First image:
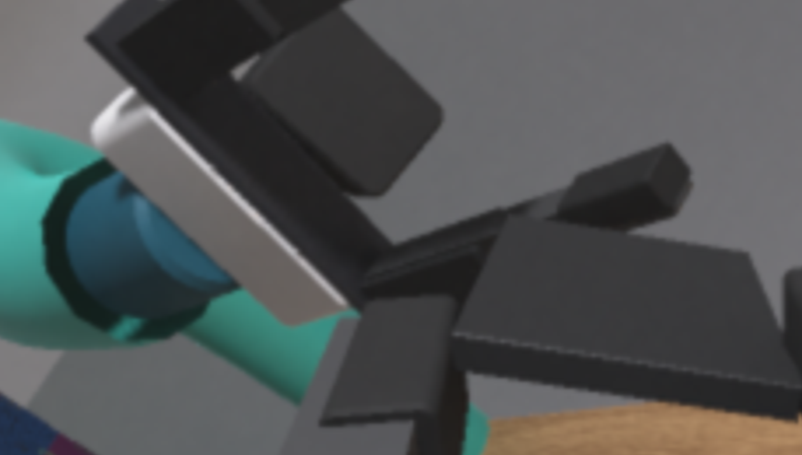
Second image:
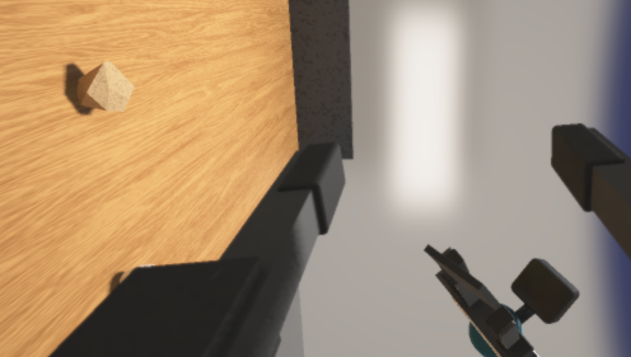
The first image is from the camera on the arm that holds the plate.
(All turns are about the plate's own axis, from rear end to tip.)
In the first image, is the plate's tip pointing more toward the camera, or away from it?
Away

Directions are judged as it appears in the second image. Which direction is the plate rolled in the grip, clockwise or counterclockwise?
Counterclockwise
